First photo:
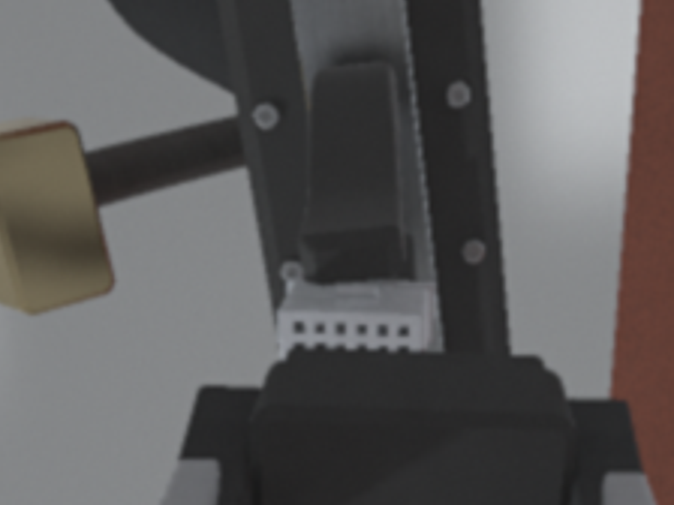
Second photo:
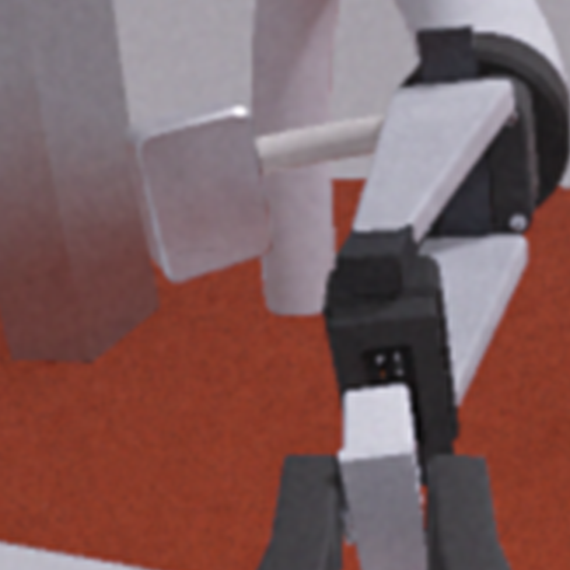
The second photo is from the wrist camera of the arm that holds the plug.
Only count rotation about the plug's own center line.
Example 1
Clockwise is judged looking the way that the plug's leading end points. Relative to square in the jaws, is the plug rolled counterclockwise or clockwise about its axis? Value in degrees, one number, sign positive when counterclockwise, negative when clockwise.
7
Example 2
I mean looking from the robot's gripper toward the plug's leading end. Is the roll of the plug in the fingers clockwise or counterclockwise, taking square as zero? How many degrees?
7 deg counterclockwise
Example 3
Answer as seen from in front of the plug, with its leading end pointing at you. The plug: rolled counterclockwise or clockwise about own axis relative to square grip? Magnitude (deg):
7 deg clockwise
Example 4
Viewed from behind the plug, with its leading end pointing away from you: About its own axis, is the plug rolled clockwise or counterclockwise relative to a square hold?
counterclockwise
